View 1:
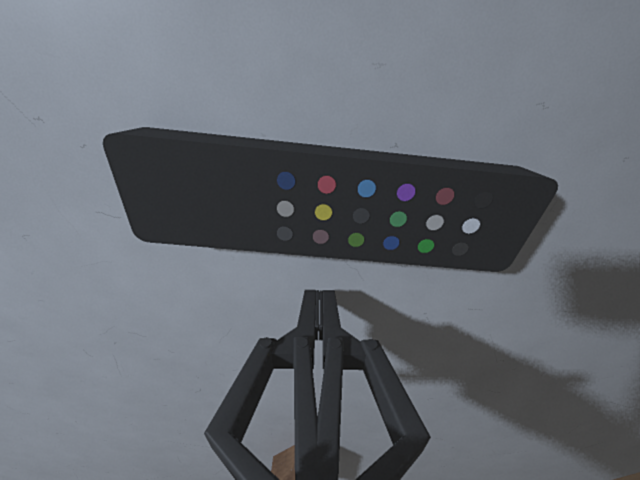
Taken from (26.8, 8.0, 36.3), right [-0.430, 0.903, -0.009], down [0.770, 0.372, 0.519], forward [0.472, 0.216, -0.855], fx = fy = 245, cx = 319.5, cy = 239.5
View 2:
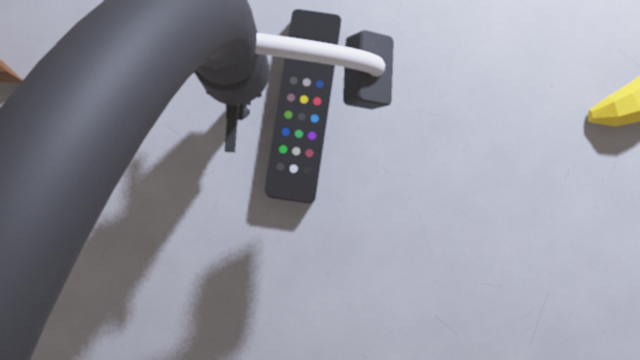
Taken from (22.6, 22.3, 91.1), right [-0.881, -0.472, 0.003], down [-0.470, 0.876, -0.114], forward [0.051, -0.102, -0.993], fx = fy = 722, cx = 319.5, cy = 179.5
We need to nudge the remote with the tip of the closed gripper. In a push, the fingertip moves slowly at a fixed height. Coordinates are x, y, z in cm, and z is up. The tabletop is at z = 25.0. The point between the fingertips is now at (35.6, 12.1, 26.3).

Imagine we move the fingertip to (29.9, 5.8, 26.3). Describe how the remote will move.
It slides, and turns clockwise by about 30° (seen from above).

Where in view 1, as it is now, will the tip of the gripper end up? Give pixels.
(235, 146)

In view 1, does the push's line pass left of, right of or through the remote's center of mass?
Left of it

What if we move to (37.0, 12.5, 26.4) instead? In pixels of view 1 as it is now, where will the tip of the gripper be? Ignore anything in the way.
(315, 316)

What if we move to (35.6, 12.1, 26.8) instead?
(319, 303)
